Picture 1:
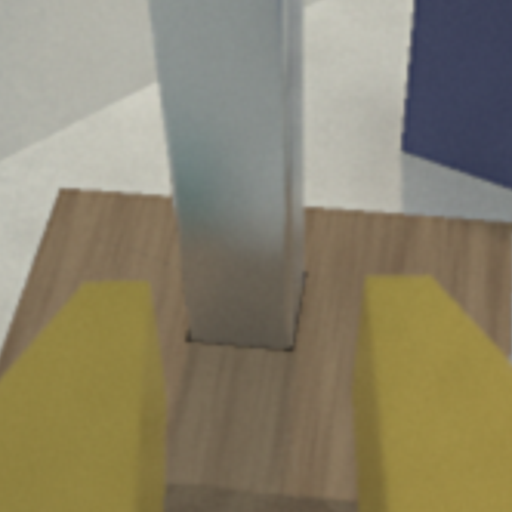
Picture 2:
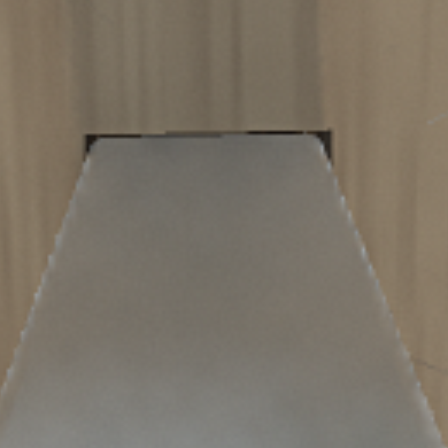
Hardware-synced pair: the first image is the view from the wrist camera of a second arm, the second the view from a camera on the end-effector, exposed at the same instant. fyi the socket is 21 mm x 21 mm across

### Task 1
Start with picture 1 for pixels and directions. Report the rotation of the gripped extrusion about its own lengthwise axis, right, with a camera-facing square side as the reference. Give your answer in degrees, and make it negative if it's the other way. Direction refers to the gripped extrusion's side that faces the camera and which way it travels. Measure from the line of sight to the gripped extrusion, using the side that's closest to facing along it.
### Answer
-11

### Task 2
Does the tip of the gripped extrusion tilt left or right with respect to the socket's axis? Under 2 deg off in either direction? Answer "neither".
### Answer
neither

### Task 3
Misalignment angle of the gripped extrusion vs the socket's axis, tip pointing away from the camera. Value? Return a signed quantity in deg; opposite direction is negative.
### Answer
0
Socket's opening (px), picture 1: [247, 305]
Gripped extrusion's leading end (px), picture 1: [248, 306]
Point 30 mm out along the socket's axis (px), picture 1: [240, 189]
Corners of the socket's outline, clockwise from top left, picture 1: [204, 262], [307, 270], [293, 351], [184, 341]
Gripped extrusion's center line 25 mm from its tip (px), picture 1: [242, 210]
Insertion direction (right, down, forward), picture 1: [0.04, 0.58, 0.81]
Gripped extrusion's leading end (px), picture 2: [207, 255]
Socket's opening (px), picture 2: [210, 258]
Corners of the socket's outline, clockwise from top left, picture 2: [84, 135], [331, 129], [330, 375], [93, 380]
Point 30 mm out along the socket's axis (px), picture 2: [211, 330]
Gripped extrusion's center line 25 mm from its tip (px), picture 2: [208, 315]
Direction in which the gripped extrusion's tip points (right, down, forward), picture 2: [0.01, -0.41, 0.91]
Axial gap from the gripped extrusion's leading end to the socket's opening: 0 mm
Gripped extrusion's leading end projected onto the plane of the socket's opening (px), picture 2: [207, 254]
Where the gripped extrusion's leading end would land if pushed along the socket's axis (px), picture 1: [248, 306]
